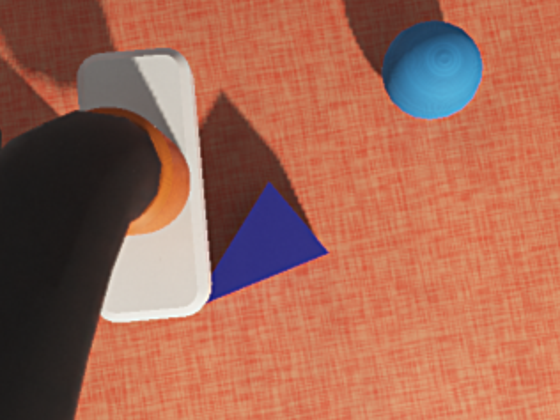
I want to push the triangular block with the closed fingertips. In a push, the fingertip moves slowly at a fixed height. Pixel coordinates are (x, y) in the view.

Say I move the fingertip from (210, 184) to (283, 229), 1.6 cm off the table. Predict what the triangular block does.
It slides, and turns clockwise by about 45° (seen from above).

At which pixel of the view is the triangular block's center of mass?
(262, 246)
